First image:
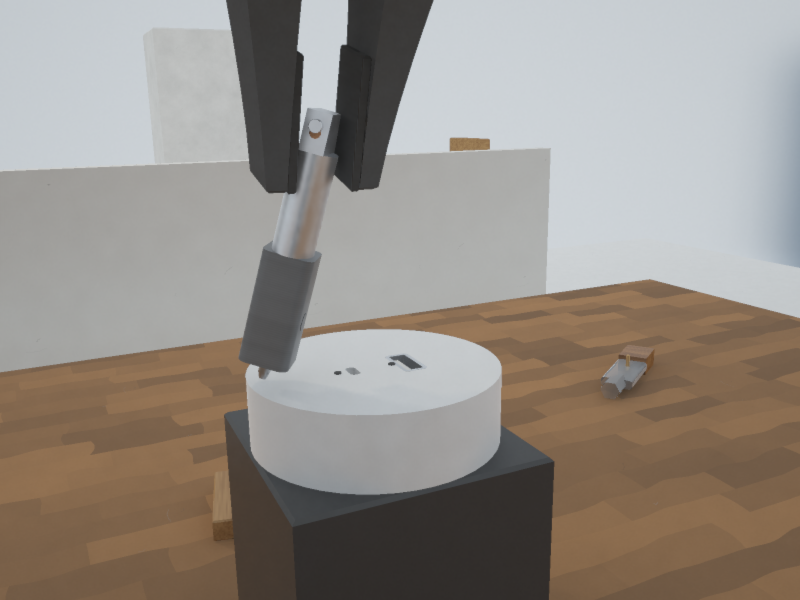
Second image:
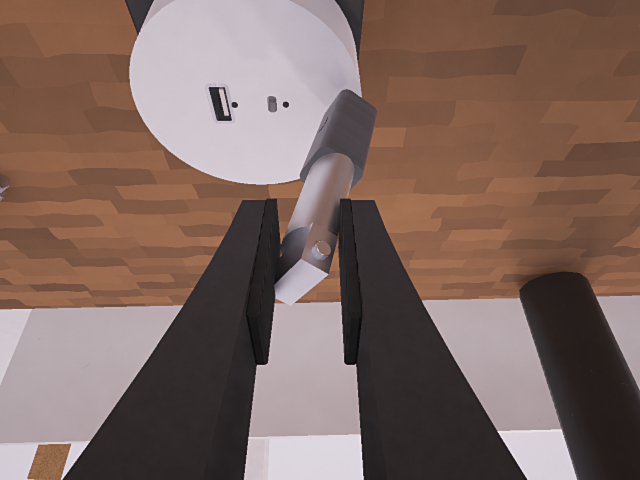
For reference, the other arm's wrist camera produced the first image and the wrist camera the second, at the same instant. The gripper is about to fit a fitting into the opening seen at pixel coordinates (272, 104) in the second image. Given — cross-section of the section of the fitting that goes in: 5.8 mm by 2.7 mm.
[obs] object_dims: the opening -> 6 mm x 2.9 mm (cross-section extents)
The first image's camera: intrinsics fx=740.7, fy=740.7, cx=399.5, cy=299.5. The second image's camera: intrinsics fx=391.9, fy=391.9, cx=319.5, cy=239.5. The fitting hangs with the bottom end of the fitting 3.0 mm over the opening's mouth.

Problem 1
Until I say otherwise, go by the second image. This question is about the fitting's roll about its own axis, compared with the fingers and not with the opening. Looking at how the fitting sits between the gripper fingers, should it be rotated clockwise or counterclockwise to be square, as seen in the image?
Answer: Counterclockwise
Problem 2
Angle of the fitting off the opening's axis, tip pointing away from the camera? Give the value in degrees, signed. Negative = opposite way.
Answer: 8
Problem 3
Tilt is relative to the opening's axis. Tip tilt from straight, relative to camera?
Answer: 8° away from the camera.
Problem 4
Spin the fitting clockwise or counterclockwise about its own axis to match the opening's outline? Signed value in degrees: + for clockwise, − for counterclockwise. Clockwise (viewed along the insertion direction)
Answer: -30
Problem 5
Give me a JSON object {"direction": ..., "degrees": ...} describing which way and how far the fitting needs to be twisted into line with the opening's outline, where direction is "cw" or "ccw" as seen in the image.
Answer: {"direction": "ccw", "degrees": 30}
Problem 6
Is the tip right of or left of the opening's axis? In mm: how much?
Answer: 24.6 mm right
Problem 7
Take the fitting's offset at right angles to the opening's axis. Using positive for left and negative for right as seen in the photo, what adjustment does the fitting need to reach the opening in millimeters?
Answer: +24.6 mm
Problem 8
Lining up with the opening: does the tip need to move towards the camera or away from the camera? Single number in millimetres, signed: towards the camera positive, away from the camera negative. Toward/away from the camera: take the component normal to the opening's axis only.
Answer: -0.8
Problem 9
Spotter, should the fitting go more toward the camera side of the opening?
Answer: No
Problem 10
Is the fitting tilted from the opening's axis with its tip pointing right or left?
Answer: right
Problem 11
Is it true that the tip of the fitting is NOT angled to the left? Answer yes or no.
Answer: yes
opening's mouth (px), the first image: (352, 371)
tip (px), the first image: (263, 376)
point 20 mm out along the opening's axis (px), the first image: (350, 299)
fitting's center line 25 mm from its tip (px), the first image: (285, 284)
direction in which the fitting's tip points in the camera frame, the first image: [-0.26, 0.93, 0.26]
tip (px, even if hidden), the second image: (352, 107)
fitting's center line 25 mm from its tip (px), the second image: (337, 155)
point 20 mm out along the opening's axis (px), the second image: (268, 149)
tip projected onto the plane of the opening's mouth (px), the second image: (351, 101)
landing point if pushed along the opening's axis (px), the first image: (264, 387)
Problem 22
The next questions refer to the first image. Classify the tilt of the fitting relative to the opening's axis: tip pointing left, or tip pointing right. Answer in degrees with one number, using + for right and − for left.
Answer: -16
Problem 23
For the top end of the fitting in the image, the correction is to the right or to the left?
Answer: left
